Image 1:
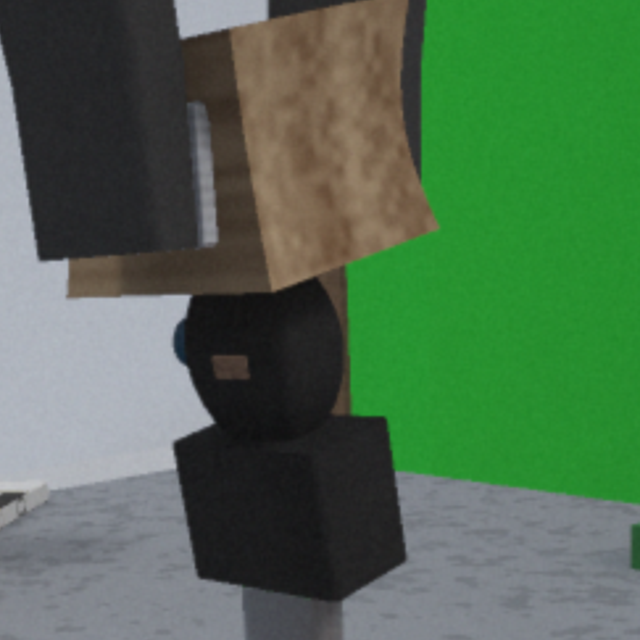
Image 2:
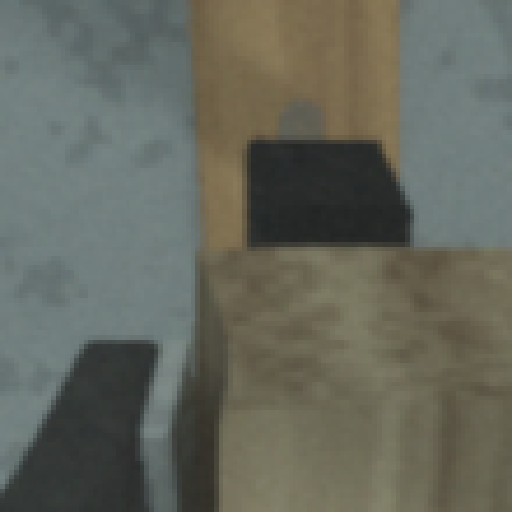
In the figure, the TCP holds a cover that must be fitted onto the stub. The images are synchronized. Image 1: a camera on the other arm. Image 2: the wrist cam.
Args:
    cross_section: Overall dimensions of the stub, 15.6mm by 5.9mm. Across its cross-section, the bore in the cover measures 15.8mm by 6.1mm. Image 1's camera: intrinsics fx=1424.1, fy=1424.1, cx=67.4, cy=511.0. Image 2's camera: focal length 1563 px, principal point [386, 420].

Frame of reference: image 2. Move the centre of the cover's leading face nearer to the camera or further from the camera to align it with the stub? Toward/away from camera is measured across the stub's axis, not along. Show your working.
Image 2: leading end at [309, 241], stub at [289, 257]
Image 1: leading end at [299, 569], stub at [291, 589]
Let g be the gap along the axis, d the offset away from image 2's camera, and s the offset to the right in image 2
s ≈ 2.1 mm
In image 2 it looks -2.1 mm out along the axis: 0.4 g + 0.92 d - 0.01 s = -2.1
In image 1 it looks 2.6 mm out along the axis: 0.97 g + 0.18 d - 0.18 s = 2.6
Solving: g = 3.8 mm, d = -3.9 mm
=> further
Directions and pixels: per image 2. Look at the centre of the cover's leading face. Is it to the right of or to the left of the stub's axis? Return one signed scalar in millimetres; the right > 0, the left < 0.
+2.1
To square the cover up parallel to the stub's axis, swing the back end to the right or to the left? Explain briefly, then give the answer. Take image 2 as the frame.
Leading end at [309, 241]
50 mm back along its center line: [381, 468]
If it were straight, that would be at [286, 464]
The difference has a component of 94.7 px to the right
At about 11.4 px/mm, that's 94.7 / 11.4 = 8.3 mm
Its back end leans asin(8.3 / 50) = 10° that way, so its leading end points to the left
=> left
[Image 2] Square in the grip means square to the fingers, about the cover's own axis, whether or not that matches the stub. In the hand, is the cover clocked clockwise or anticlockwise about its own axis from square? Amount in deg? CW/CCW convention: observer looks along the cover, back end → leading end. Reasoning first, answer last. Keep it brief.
Across its leading end, its midline runs from [243, 241] to [375, 241]
Square in the fingers, that would run from [243, 246] to [375, 236]
So it's rolled about 4° clockwise
=> 4° clockwise
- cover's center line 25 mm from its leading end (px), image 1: [269, 390]
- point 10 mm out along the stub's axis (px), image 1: [287, 518]
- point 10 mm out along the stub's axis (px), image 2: [284, 292]
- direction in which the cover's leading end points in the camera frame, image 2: [-0.17, -0.50, 0.85]
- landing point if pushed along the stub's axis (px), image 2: [311, 228]
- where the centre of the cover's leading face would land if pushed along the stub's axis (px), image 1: [300, 597]
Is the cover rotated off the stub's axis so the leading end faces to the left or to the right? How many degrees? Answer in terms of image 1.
7° right
